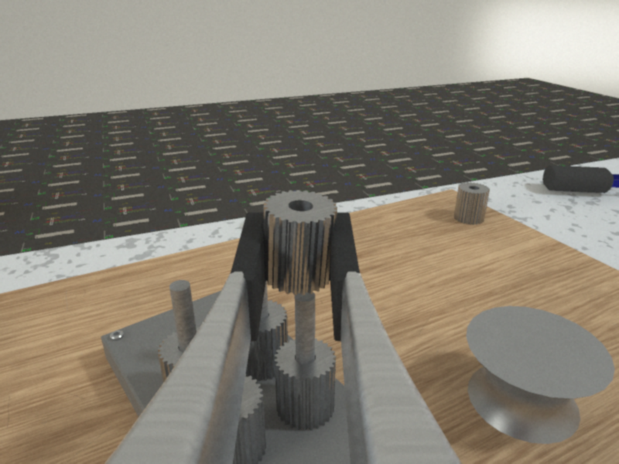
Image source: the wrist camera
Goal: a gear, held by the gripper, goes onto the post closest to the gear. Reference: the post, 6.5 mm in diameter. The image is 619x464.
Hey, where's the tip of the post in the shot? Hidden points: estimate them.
[304, 295]
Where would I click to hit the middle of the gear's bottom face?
[297, 274]
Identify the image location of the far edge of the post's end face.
[304, 289]
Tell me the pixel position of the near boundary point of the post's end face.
[305, 301]
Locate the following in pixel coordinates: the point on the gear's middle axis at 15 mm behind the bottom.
[299, 231]
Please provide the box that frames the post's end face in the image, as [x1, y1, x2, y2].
[294, 289, 315, 301]
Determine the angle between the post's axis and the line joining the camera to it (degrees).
55
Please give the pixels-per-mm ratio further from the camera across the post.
1.8
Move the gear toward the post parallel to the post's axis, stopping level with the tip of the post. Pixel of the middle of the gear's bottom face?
[297, 296]
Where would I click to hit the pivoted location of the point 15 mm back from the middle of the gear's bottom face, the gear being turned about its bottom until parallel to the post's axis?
[296, 230]
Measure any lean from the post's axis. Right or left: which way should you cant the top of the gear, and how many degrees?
Left, 3 degrees
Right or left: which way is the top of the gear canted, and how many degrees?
Right, 3 degrees
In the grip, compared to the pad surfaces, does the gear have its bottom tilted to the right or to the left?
left
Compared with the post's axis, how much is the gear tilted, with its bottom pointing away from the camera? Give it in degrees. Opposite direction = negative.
2
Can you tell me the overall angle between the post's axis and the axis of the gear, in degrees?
4
